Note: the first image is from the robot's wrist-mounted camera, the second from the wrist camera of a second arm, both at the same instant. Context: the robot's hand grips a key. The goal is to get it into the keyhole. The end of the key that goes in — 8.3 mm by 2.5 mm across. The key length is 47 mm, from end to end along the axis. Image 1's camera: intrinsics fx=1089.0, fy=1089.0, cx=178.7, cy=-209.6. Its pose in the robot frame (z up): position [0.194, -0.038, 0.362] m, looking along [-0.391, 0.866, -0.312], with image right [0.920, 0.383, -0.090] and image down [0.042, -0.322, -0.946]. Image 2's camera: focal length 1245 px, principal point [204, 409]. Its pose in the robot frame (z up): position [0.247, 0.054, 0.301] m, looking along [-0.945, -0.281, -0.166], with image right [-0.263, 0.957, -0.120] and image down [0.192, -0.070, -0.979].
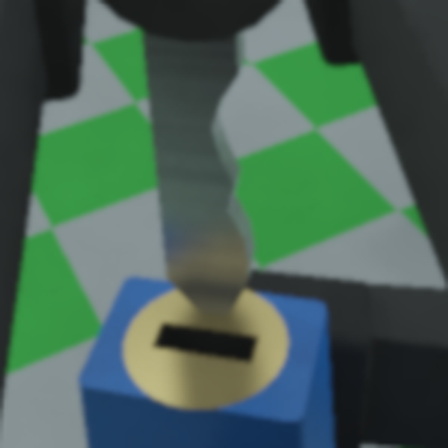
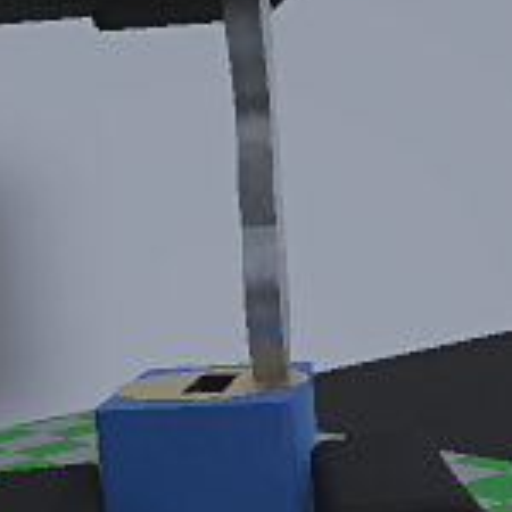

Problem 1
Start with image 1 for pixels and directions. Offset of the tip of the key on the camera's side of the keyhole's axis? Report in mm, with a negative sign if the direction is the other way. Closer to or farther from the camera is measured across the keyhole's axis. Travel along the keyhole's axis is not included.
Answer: -4.3
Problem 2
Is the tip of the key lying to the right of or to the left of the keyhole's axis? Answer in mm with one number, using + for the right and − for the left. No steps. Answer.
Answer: 1.3
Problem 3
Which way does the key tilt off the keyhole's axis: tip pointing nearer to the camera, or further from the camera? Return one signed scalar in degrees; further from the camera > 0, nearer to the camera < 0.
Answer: 0
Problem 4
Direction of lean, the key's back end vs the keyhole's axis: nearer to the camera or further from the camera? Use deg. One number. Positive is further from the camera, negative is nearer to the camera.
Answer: 0
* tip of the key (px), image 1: [217, 304]
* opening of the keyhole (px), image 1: [205, 342]
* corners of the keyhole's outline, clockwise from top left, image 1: [162, 322], [259, 336], [251, 363], [151, 348]
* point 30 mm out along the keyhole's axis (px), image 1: [176, 31]
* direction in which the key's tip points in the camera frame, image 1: [0.08, 0.96, 0.27]
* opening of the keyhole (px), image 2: [211, 383]
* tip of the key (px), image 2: [272, 378]
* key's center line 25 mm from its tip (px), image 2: [248, 22]
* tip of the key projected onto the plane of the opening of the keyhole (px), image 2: [272, 380]
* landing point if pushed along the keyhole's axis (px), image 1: [217, 305]
